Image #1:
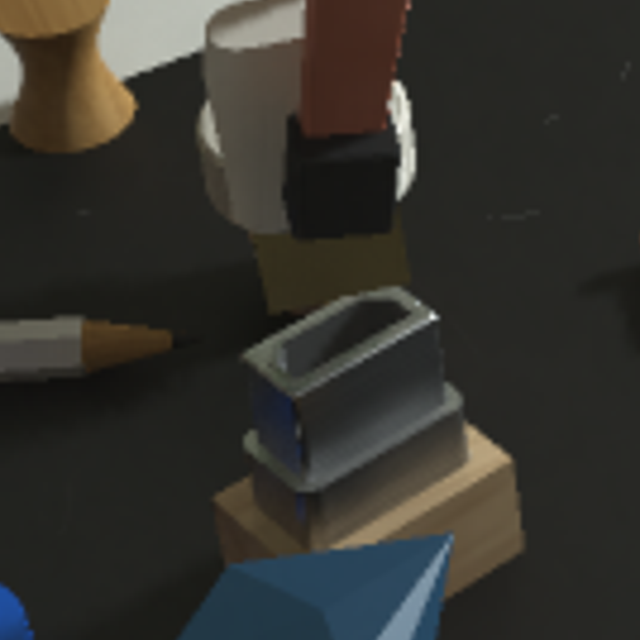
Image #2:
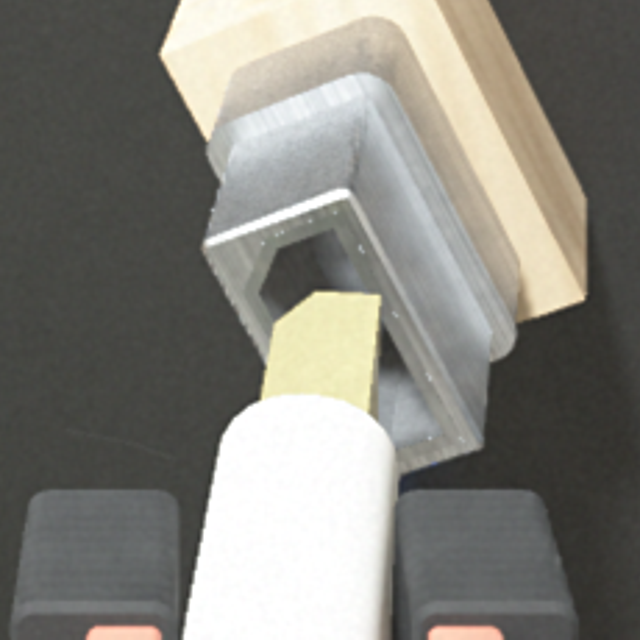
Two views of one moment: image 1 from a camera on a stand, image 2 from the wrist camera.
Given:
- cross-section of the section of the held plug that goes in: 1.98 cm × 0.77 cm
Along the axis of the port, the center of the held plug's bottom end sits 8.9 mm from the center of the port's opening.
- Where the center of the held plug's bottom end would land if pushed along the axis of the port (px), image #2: (338, 339)
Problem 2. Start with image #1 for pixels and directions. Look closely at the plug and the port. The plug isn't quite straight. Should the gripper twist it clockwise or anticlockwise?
anticlockwise
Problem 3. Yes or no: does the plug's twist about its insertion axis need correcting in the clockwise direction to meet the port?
No
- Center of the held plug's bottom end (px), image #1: (336, 282)
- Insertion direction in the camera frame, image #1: [0.02, 0.79, 0.61]
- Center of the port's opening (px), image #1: (339, 333)
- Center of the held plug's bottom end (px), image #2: (326, 403)
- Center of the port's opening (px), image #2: (343, 348)
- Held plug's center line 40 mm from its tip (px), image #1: (292, 56)
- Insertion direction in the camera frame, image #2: [0.15, -0.40, 0.91]
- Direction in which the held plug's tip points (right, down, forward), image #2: [0.12, -0.42, 0.90]
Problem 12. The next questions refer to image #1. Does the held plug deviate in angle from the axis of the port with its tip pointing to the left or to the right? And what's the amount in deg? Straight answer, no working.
Right, 1 degree
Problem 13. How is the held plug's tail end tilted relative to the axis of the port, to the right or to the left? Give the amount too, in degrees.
Left, 1 degree
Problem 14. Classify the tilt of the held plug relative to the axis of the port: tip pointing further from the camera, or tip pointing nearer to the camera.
Further
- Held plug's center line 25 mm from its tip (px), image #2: (296, 629)
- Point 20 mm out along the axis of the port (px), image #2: (315, 503)
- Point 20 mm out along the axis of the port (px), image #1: (320, 223)
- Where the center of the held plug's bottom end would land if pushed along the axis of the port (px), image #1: (344, 330)
